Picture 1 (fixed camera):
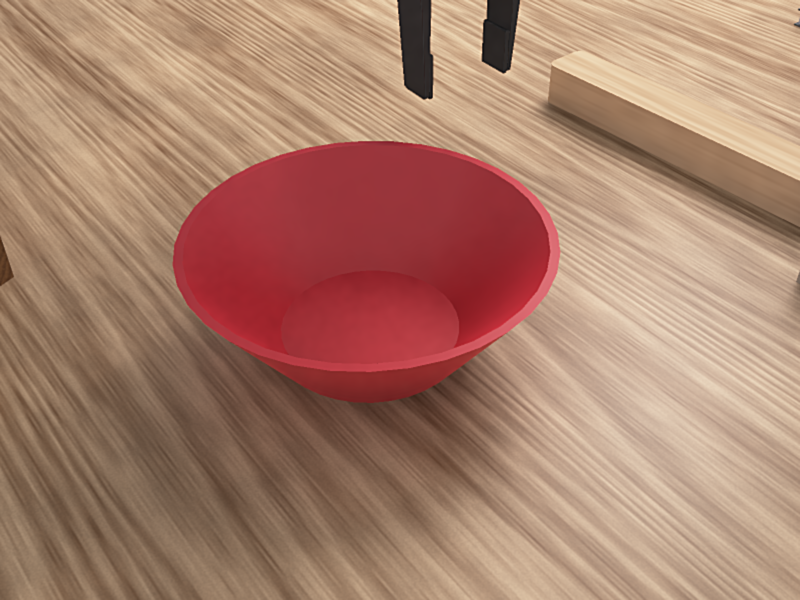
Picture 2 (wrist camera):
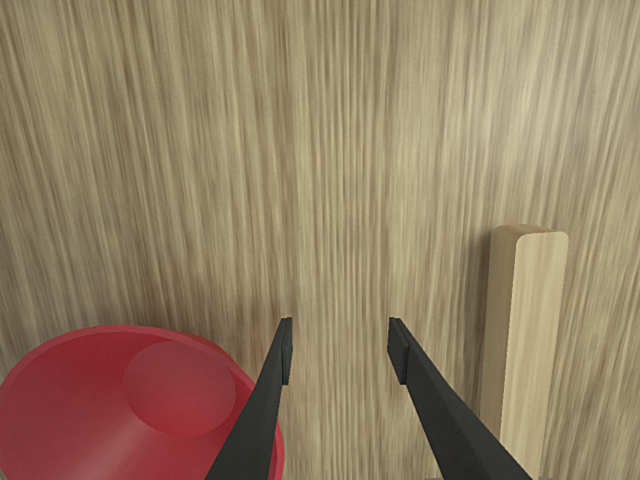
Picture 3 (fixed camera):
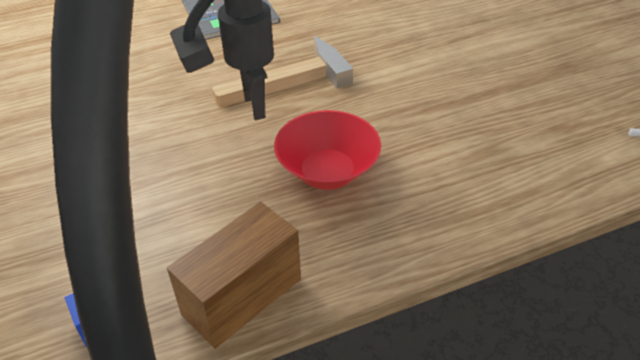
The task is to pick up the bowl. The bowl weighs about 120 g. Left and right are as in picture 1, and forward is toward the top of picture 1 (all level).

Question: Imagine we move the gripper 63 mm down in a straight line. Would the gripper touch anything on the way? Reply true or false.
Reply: true
